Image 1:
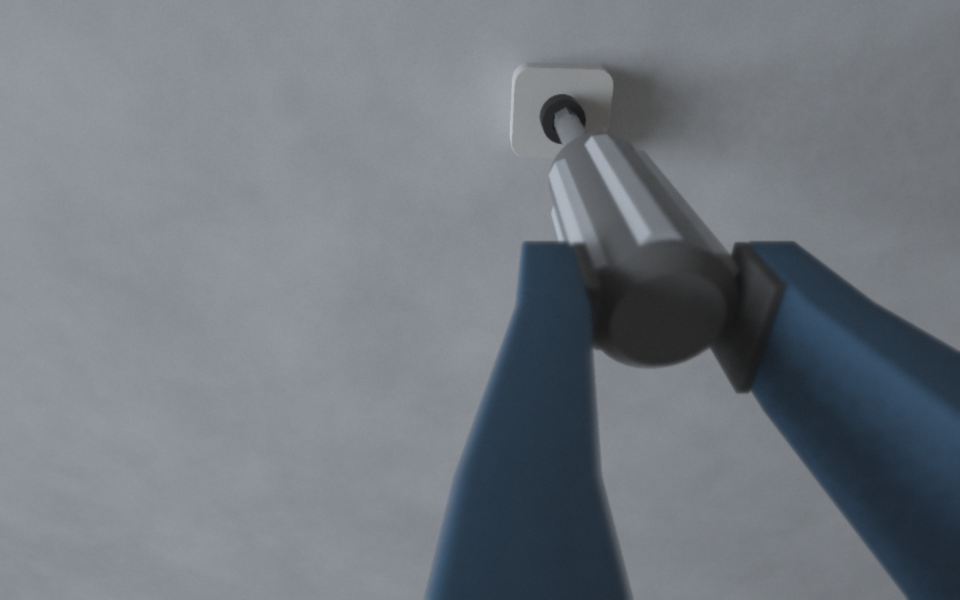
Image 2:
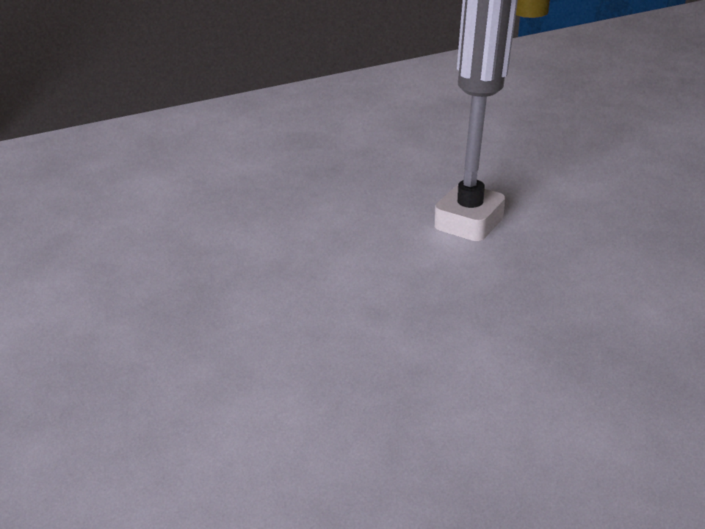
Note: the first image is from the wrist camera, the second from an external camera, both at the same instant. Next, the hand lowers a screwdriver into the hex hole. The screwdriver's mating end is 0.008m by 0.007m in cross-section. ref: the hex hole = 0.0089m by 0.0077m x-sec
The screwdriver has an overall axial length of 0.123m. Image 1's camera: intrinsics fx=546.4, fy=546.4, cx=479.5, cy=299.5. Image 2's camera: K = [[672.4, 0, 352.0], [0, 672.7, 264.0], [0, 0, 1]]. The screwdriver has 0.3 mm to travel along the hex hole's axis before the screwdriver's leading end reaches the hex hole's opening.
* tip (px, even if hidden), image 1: (564, 119)
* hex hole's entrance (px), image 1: (564, 122)
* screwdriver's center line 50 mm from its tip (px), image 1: (588, 166)
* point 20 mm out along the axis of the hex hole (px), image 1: (571, 136)
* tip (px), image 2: (469, 184)
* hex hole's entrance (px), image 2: (471, 185)
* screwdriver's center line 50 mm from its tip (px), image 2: (478, 101)
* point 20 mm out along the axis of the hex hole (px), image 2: (473, 153)
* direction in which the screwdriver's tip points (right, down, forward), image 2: [0.01, 0.81, 0.59]
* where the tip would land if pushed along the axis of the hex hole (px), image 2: (469, 184)
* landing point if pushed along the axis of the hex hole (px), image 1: (564, 118)
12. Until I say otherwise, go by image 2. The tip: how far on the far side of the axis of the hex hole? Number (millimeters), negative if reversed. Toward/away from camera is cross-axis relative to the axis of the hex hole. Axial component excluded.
1
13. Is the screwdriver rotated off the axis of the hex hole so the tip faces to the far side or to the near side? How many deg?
0°
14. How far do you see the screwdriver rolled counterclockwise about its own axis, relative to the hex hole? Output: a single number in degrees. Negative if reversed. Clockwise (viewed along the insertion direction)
1
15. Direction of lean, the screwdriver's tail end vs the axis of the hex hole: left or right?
right
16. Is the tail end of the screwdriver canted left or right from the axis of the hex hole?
right
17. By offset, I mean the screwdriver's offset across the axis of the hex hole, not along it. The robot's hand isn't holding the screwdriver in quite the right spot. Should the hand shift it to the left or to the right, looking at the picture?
It should shift it to the right.
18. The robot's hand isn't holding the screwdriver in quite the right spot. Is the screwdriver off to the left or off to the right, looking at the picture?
It's off to the left.
